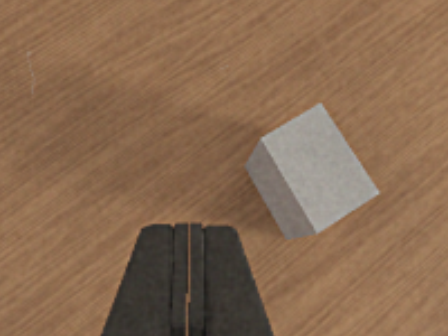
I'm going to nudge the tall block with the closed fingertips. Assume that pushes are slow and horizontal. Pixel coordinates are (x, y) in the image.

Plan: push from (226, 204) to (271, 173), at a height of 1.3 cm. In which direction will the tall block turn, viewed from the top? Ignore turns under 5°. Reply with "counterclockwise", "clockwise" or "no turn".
clockwise

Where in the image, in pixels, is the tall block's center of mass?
(302, 177)
